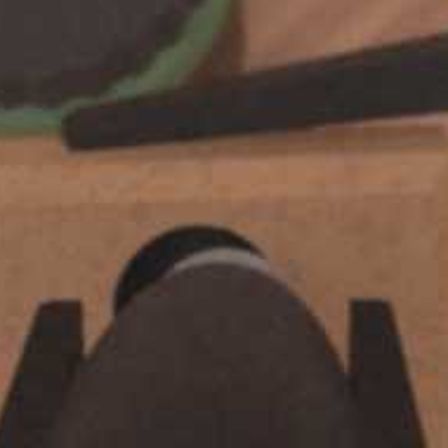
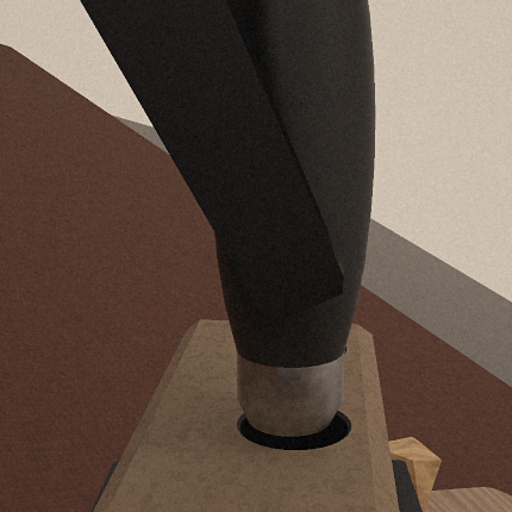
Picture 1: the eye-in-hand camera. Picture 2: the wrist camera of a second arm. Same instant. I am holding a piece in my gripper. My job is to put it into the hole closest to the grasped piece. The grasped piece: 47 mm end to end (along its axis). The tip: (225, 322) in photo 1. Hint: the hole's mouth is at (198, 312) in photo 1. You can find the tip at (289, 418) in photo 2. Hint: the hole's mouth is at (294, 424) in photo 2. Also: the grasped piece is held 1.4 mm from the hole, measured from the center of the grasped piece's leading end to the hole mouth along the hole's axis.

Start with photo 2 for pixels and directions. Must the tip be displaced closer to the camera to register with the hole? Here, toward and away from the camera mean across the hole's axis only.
no

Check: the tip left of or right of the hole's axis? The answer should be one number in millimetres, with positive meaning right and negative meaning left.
0

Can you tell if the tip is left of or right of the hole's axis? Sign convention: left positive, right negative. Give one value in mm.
0

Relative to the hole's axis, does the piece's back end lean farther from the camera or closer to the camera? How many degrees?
0 degrees

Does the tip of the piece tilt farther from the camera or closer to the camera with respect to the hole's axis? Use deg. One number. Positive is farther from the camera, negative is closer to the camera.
0
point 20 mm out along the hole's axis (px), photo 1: (181, 403)
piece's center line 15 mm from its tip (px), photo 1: (216, 390)
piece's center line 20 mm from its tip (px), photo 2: (291, 212)
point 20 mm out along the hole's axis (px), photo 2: (296, 223)
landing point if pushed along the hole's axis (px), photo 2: (289, 432)
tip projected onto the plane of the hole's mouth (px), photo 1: (226, 317)
